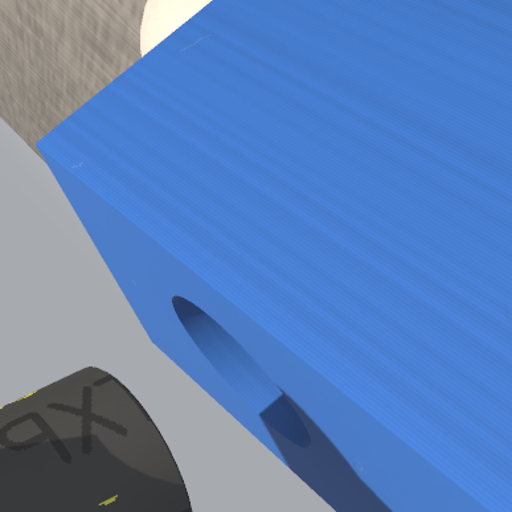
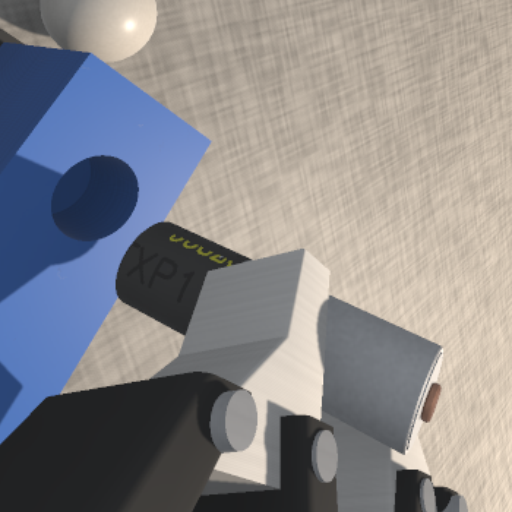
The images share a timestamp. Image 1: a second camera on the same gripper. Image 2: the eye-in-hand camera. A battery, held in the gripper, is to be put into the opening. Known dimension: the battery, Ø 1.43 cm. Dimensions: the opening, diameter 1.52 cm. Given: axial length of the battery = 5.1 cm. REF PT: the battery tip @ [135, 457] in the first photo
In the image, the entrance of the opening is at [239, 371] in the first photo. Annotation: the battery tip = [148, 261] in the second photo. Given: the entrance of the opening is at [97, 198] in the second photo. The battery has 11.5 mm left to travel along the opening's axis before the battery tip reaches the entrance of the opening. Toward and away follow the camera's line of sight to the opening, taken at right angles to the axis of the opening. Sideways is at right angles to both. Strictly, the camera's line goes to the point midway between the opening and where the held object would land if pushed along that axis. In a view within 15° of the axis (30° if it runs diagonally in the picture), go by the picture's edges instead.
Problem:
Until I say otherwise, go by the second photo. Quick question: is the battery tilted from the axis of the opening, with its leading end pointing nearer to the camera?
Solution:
yes
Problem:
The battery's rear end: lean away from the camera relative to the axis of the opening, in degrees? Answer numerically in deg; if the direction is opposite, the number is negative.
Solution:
20
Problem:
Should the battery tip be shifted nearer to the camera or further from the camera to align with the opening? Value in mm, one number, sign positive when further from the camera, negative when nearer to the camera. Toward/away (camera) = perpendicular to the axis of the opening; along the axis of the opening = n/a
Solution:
-7.8
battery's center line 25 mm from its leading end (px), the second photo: [273, 323]
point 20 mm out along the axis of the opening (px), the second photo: [159, 227]
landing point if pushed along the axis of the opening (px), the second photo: [114, 242]
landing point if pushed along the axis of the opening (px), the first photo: [257, 355]
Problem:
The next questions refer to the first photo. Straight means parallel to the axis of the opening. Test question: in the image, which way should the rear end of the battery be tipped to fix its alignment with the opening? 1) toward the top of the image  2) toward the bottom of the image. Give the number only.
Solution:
2
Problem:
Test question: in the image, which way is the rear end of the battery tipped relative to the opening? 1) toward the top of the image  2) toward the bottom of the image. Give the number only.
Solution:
1
